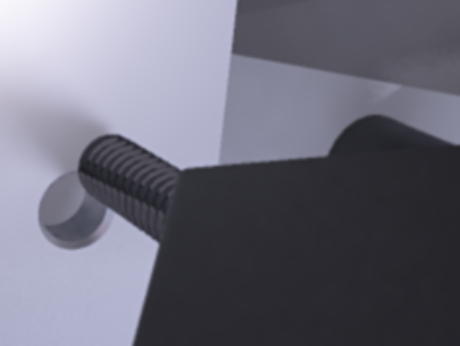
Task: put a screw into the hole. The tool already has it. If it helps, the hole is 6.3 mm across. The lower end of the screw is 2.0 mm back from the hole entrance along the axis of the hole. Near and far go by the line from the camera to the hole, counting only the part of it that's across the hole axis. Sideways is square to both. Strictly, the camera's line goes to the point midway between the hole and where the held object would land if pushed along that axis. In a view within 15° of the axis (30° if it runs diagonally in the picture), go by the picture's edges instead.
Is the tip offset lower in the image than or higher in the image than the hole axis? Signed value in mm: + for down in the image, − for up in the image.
-5
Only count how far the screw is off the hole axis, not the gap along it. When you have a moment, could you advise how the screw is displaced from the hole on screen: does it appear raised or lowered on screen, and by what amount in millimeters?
Raised, 5 mm
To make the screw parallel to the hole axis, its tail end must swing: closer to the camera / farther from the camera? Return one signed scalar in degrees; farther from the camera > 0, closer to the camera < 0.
+2
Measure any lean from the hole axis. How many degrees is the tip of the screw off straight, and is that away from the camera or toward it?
2°, away from the camera
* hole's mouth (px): (77, 210)
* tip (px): (108, 166)
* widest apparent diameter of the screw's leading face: 67 px
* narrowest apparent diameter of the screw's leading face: 60 px
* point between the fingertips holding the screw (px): (340, 298)
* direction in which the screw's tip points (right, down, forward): [-0.58, -0.39, 0.72]
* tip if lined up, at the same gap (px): (88, 218)
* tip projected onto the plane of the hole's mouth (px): (97, 159)
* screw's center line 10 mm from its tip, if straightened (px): (166, 203)
